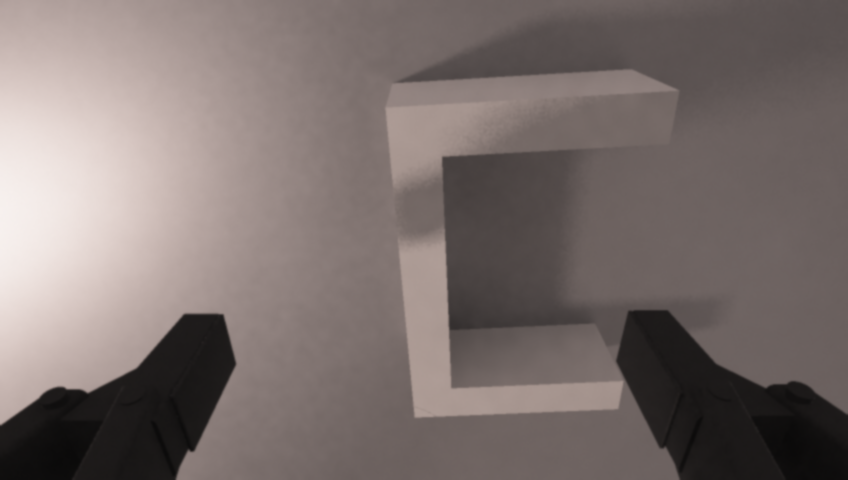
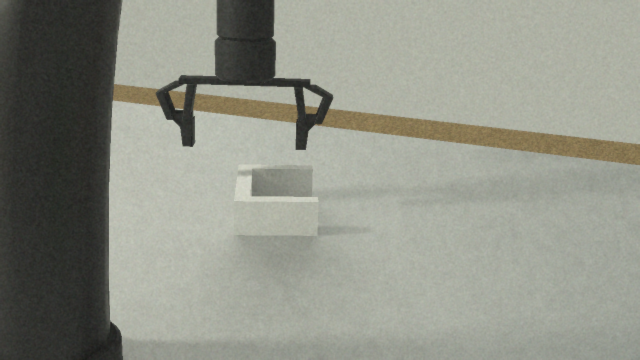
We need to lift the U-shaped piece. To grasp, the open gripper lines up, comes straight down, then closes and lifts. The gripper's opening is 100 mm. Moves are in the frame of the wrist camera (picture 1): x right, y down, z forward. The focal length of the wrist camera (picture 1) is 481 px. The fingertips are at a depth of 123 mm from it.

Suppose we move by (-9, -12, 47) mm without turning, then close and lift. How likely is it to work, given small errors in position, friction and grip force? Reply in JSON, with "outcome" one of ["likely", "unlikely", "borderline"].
{"outcome": "likely"}

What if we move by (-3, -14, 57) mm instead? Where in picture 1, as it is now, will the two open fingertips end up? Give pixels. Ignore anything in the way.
(283, 270) and (551, 268)

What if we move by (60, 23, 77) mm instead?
(448, 354) and (688, 353)
